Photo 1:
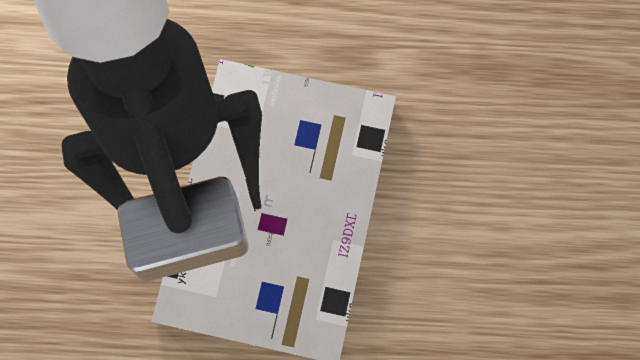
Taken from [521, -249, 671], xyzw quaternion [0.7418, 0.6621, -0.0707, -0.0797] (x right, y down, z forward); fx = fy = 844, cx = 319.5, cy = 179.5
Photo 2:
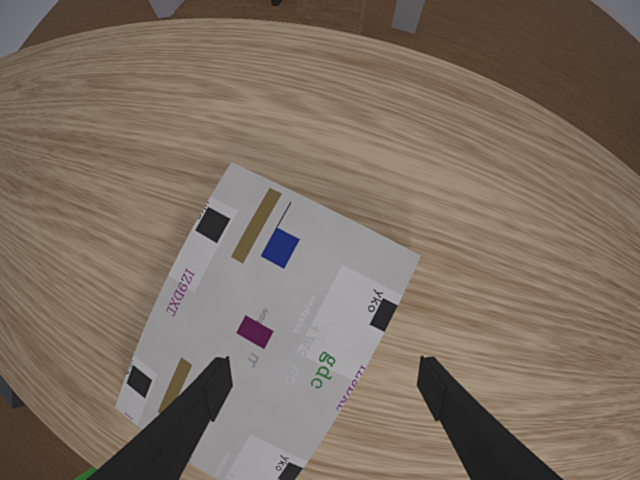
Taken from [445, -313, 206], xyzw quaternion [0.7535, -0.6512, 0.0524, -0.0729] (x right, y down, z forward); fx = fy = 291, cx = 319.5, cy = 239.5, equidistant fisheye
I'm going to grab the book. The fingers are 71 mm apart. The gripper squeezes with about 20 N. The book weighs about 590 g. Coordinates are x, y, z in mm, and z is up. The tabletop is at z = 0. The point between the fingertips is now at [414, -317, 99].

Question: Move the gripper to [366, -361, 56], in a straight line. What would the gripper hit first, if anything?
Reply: Nothing

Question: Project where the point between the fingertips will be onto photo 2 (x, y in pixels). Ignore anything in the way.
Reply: [389, 438]

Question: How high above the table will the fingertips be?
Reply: 56 mm

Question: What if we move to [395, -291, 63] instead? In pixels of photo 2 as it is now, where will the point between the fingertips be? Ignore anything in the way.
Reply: [266, 380]

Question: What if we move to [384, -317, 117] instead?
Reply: [311, 466]

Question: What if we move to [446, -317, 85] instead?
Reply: [336, 291]

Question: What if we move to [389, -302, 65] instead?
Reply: [285, 397]
